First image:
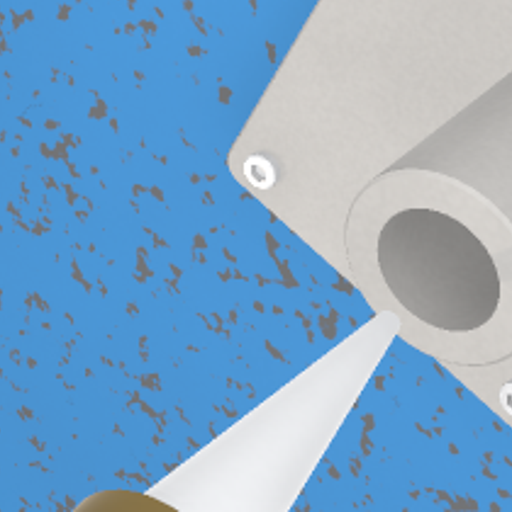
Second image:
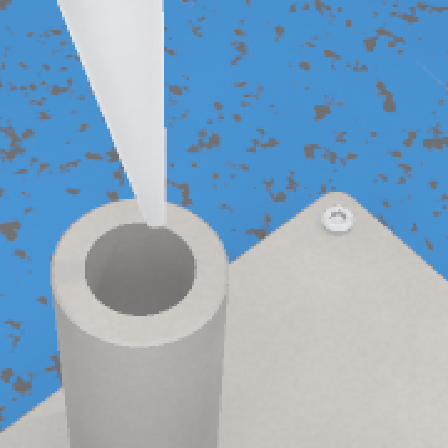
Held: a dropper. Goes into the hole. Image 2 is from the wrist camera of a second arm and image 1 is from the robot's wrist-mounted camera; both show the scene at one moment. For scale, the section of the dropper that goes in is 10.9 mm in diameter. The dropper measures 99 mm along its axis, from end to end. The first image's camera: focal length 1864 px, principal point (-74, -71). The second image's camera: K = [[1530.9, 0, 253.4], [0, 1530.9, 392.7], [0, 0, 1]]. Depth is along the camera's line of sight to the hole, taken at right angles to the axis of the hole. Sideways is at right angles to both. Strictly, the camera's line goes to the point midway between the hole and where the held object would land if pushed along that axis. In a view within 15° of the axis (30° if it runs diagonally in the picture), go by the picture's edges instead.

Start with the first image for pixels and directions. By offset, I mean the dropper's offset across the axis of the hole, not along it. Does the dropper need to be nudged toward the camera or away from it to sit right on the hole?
Toward it
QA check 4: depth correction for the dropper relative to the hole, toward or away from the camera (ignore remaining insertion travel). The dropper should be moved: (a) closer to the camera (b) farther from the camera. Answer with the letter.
a
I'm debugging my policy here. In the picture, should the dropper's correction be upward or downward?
Upward
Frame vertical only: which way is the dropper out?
Toward the bottom
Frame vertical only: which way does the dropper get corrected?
Toward the top
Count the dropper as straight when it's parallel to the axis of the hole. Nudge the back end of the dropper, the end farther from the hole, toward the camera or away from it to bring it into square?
Away from it
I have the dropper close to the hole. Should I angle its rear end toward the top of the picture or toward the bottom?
Top
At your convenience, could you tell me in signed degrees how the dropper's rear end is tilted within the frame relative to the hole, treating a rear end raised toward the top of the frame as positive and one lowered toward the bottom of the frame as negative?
-4°
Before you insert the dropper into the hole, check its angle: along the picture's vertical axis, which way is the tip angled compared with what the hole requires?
Up
